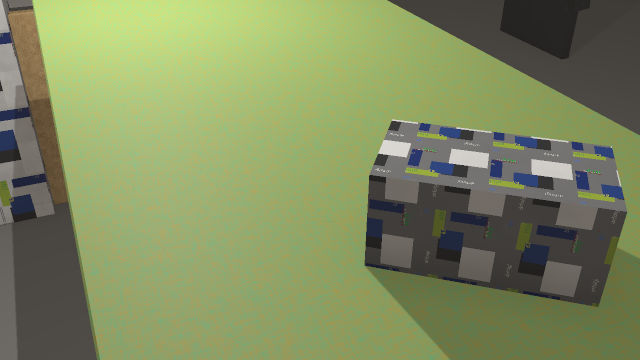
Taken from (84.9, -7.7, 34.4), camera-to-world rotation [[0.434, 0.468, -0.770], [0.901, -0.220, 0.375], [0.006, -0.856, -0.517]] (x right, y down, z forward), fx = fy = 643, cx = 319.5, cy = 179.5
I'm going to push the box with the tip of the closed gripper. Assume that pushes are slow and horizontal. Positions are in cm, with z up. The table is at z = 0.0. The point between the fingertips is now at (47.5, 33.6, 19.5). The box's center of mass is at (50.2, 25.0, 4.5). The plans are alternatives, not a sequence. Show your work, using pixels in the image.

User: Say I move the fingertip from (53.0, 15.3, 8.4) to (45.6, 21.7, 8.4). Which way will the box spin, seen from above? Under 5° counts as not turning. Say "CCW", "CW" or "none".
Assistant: Center of mass: (487, 206)
Path: (411, 211) to (428, 149)
Looking along the push, its line passes 5.5 cm left of the center of mass.
Pushing on the left turns it clockwise.
Answer: CW

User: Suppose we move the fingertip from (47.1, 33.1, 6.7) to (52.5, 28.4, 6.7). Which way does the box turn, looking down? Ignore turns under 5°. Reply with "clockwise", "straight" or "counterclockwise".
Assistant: Center of mass: (487, 206)
Path: (540, 148) to (542, 188)
Looking along the push, its line passes 4.0 cm left of the center of mass.
Pushing on the left turns it clockwise.
Answer: clockwise
